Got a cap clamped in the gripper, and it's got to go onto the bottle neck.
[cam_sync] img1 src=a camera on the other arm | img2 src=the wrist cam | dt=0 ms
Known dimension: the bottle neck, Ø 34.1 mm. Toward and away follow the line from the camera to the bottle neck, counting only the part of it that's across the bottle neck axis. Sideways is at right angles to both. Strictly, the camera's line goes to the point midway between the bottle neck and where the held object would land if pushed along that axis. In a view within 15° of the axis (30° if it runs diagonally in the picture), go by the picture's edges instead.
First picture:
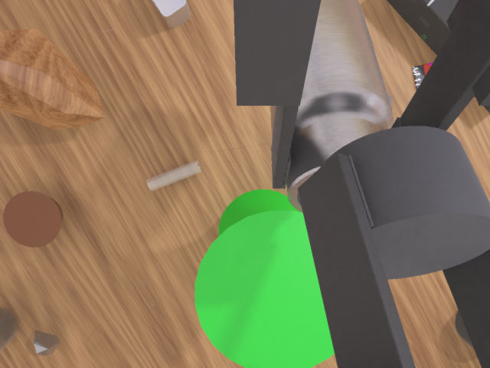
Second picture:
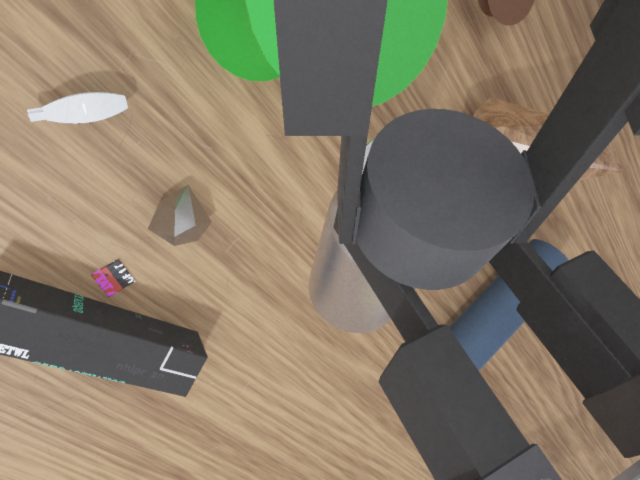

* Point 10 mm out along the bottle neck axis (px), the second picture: (422, 154)
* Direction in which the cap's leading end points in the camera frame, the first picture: [-0.05, -0.83, 0.55]
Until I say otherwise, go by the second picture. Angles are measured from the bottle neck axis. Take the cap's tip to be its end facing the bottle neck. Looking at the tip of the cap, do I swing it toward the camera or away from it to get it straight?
Toward
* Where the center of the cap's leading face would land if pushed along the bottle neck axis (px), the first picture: (382, 164)
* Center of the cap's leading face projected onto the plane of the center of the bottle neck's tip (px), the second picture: (418, 228)
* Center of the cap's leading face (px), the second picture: (422, 223)
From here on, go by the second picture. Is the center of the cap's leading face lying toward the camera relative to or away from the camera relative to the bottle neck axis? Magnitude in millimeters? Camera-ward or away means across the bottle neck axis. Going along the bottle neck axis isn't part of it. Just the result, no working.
Toward, 15.7 mm
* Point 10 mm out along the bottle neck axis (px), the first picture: (346, 222)
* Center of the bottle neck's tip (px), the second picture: (411, 175)
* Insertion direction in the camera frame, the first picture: [0.00, -0.84, 0.54]
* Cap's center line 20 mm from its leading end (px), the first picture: (406, 240)
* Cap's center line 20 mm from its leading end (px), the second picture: (446, 181)
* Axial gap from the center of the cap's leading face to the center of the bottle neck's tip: 3.2 mm
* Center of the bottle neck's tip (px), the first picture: (341, 194)
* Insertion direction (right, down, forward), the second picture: [-0.13, 0.48, 0.87]
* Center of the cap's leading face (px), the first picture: (385, 173)
